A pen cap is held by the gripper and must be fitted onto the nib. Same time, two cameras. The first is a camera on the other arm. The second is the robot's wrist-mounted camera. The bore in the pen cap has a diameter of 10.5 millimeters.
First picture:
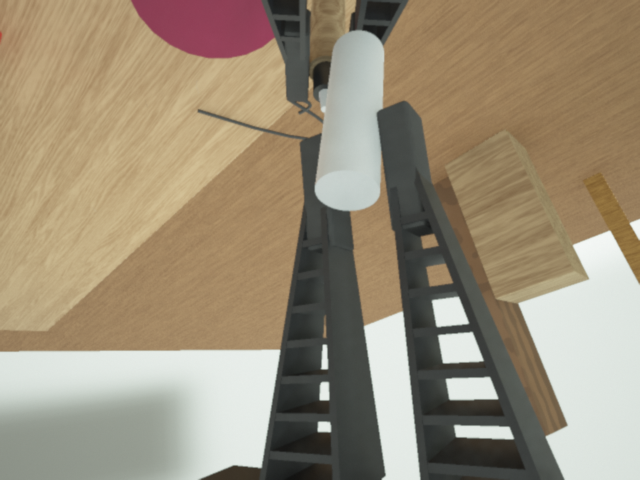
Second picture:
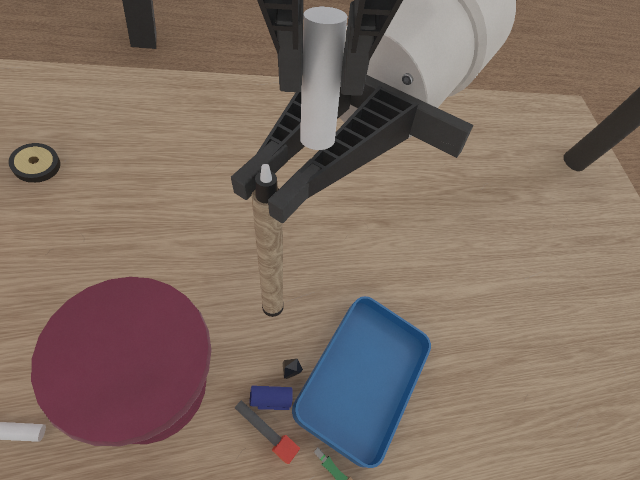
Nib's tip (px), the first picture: (325, 109)
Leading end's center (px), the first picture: (358, 54)
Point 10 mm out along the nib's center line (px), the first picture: (324, 134)
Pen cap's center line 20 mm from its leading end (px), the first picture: (353, 107)
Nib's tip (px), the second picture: (265, 166)
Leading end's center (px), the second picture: (317, 140)
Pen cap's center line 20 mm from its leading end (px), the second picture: (320, 92)
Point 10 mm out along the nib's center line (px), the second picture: (264, 145)
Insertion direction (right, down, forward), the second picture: [-0.07, 0.57, 0.82]
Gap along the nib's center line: 1.6 mm
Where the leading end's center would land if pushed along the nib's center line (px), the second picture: (317, 143)
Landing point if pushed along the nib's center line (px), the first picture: (358, 49)

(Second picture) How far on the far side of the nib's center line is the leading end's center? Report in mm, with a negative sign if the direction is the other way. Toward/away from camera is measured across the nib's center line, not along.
13.4

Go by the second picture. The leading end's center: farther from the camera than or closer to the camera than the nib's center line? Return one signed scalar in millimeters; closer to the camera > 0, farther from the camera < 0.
-13.4

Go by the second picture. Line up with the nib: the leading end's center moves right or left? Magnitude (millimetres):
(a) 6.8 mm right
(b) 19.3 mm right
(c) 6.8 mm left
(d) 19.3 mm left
d

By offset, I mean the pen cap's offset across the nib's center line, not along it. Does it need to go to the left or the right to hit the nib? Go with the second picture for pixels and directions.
left

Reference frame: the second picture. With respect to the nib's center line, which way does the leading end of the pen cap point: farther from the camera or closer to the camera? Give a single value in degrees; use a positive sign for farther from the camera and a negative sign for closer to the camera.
-6

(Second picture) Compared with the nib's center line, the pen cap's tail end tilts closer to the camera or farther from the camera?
Farther
